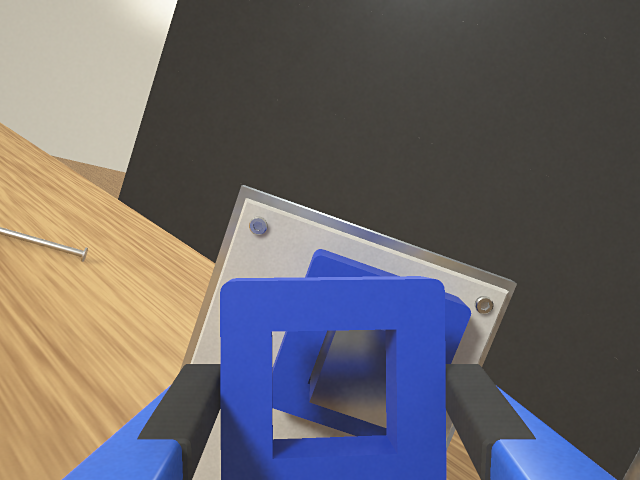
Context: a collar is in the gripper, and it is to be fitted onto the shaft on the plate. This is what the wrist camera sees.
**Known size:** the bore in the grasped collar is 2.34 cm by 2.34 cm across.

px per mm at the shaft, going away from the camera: 4.0
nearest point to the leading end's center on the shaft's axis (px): [376, 403]
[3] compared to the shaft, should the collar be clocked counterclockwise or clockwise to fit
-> clockwise
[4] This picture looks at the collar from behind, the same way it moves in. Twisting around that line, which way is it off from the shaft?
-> Counterclockwise.
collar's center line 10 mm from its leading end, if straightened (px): [330, 401]
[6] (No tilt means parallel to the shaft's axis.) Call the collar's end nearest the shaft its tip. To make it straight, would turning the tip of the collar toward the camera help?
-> Yes
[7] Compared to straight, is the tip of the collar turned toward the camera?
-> No
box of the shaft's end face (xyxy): [309, 316, 431, 431]
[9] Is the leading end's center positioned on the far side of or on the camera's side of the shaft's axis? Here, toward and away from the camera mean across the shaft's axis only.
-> camera's side
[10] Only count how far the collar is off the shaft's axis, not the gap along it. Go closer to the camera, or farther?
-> Farther.
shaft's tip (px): [370, 375]
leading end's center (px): [329, 379]
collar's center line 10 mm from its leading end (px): [335, 393]
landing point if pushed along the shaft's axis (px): [328, 353]
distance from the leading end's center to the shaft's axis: 11.1 mm
